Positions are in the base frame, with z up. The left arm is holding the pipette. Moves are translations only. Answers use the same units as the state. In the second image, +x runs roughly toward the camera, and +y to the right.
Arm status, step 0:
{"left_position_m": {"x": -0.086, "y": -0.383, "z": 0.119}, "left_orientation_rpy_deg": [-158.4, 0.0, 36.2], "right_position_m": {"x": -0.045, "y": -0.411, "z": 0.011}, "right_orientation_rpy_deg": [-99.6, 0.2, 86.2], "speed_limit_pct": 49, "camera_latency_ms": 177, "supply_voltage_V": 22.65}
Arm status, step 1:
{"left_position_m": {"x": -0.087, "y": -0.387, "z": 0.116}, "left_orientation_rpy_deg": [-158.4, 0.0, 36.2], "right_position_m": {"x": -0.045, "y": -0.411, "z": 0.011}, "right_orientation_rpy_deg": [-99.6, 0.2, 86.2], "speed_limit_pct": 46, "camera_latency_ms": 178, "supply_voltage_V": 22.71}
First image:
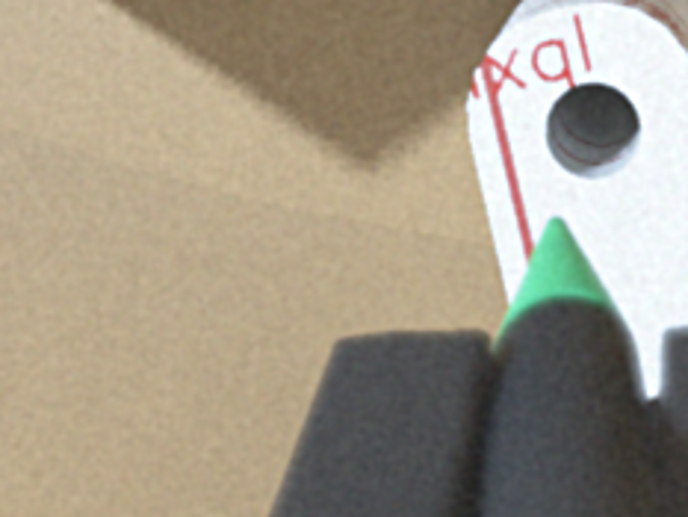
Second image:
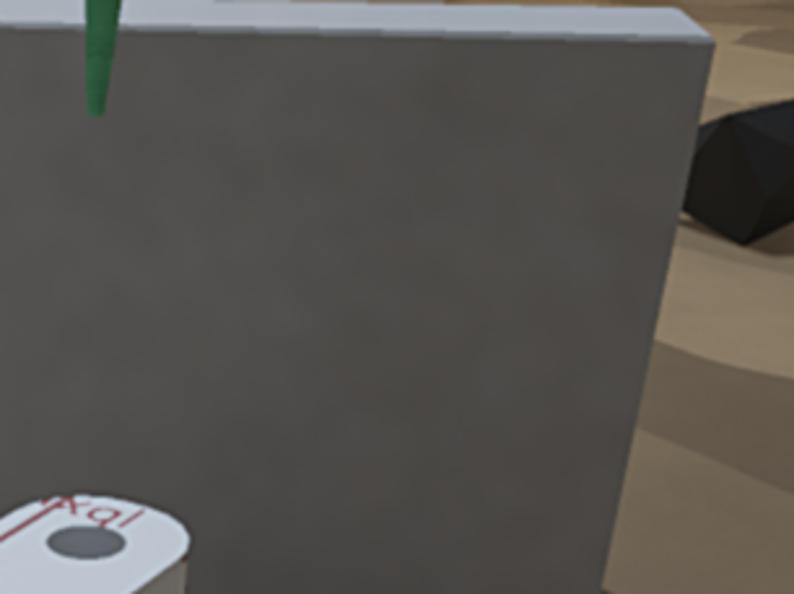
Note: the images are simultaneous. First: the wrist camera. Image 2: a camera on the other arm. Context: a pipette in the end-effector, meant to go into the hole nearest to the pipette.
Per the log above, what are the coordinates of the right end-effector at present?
{"x": -0.045, "y": -0.411, "z": 0.011}

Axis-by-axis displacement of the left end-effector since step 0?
{"x": -0.001, "y": -0.004, "z": -0.003}

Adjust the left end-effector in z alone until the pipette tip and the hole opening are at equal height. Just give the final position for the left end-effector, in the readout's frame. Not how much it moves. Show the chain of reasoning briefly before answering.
Now at {"x": -0.087, "y": -0.387, "z": 0.116}
Move by {"x": 0.000, "y": 0.000, "z": -0.040}
x: -0.087 + 0.000 = -0.087
y: -0.387 + 0.000 = -0.387
z: 0.116 - 0.040 = 0.076
So: {"x": -0.087, "y": -0.387, "z": 0.076}
